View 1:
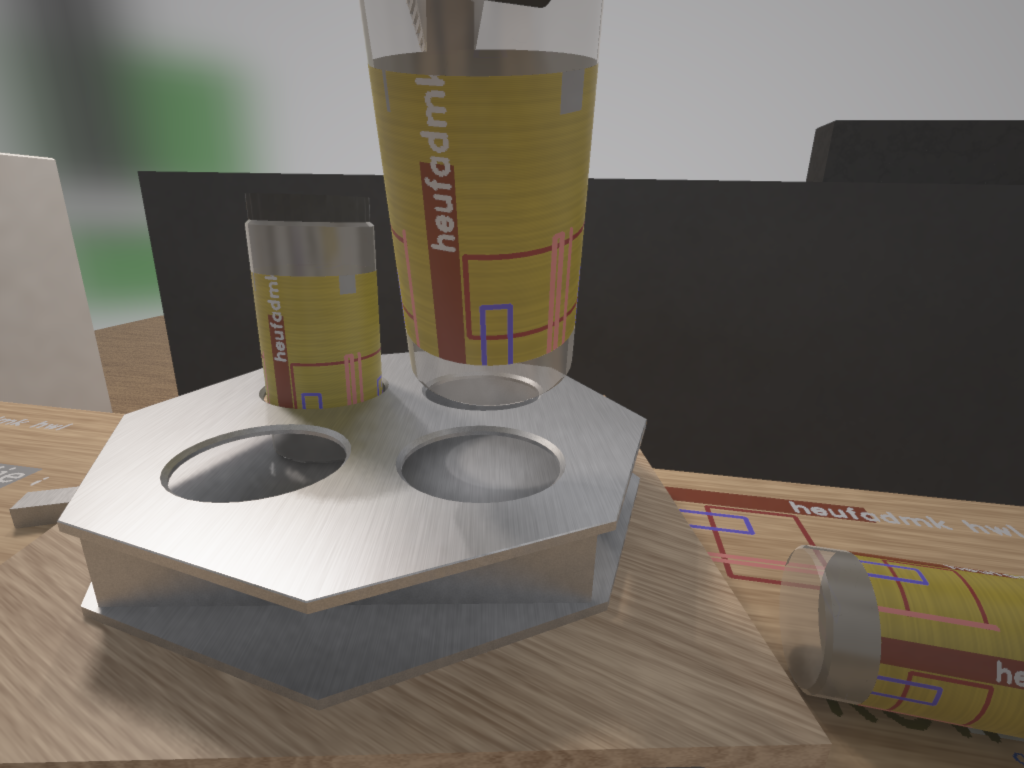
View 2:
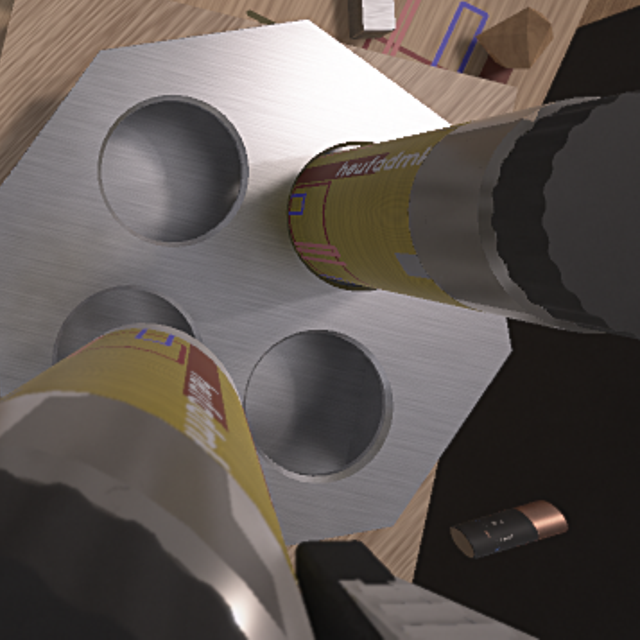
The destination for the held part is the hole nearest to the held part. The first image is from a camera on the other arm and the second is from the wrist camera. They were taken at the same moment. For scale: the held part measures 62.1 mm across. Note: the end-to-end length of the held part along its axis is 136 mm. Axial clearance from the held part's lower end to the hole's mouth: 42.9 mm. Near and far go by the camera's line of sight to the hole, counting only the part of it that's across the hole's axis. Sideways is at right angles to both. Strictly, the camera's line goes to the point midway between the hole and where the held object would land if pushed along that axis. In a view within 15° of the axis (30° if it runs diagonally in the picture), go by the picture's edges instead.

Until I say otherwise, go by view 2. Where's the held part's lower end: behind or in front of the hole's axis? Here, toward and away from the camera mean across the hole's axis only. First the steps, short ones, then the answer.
View 2: leading end at (149, 412), hole at (129, 362)
View 1: leading end at (491, 358), hole at (481, 458)
Let g be the gap along the axis, d the offset away from view 2's camera, and s the offset to the right in view 2
s ≈ -1.6 mm
In view 2 it looks 17.7 mm out along the axis: 0.34 g + 0.94 d + 0.01 s = 17.7
In view 1 it looks 38.7 mm out along the axis: 0.9 g + 0.29 d + 0.34 s = 38.7
Solving: g = 42.5 mm, d = 3.5 mm
Answer: behind

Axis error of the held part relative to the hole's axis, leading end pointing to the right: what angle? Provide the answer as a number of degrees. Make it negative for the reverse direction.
13

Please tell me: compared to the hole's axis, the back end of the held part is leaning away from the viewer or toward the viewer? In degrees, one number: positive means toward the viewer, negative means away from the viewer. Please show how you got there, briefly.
Leading end at (149, 412)
50 mm back along its center line: (127, 472)
If it were straight, that would be at (194, 501)
The difference has a component of 49.9 px toward the viewer
At about 4.08 px/mm, that's 49.9 / 4.08 = 12.2 mm
Its back end leans asin(12.2 / 50) = 14° that way, so its leading end points away from the viewer
Answer: 14

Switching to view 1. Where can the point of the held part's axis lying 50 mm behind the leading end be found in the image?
(488, 233)

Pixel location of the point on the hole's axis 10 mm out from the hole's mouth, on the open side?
(481, 436)

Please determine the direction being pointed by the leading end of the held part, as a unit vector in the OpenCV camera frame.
[0.00, 0.79, 0.61]

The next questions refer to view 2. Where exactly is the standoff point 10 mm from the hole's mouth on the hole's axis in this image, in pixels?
(133, 370)

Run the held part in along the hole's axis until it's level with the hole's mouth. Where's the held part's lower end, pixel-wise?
(129, 370)

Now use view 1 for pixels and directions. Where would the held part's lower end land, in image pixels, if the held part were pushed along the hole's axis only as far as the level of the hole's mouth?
(490, 457)

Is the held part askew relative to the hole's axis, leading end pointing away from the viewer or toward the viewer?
away

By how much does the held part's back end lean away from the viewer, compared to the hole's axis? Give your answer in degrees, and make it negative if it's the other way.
-19
